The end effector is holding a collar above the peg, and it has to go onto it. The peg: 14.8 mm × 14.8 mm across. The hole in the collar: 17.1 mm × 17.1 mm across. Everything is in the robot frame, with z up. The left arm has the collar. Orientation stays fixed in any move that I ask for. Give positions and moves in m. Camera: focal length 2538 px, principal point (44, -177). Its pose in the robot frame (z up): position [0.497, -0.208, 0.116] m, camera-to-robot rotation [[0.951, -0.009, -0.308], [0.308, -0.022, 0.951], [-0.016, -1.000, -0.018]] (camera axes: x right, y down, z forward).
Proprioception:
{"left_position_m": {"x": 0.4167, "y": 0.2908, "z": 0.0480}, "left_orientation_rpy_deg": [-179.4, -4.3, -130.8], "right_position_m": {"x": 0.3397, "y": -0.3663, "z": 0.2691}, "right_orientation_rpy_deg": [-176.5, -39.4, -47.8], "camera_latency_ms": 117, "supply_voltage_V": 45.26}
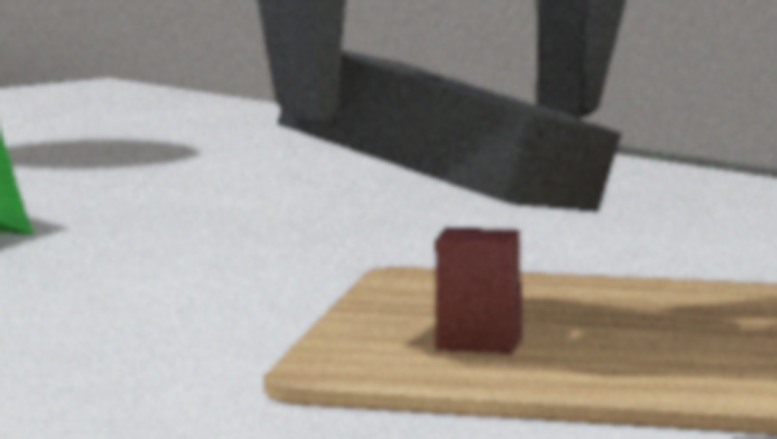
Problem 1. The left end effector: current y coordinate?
0.2908

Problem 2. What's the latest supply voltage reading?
45.26 V
